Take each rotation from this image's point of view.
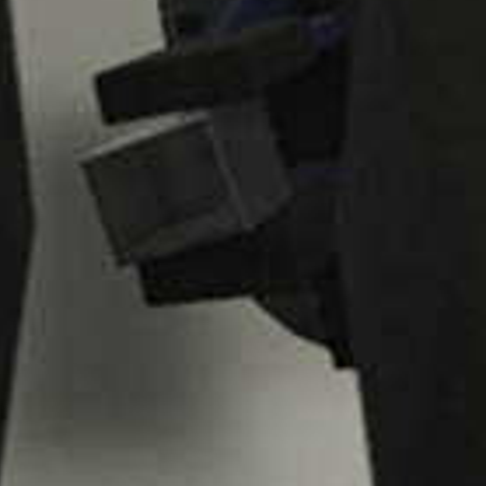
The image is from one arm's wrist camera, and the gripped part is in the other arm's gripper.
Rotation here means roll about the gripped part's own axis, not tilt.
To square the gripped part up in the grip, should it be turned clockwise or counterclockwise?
clockwise
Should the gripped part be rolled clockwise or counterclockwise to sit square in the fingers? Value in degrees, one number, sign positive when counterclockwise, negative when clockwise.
-7.7
